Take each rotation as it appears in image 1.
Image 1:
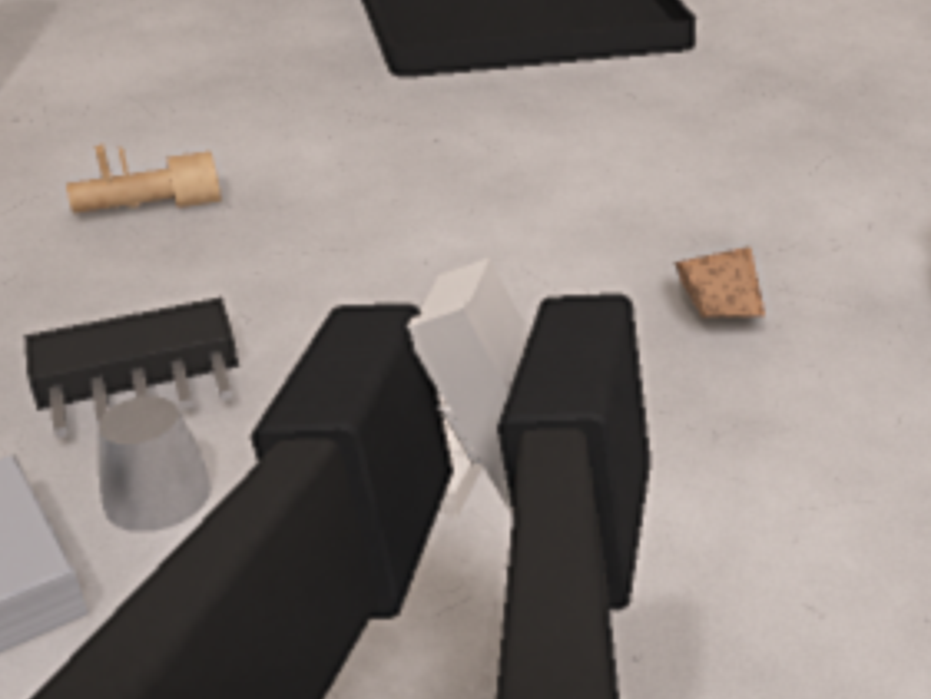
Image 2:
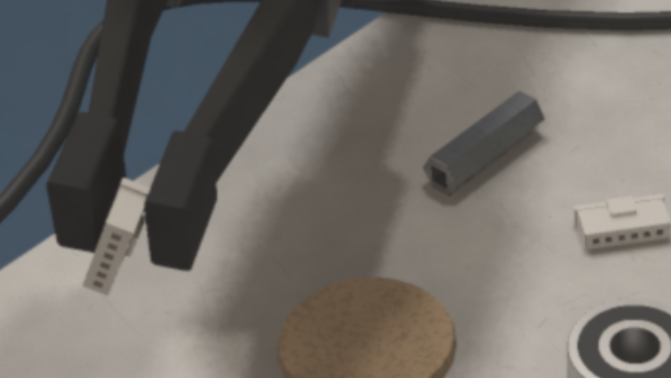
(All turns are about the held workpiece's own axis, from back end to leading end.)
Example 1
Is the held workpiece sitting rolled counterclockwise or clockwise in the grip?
counterclockwise
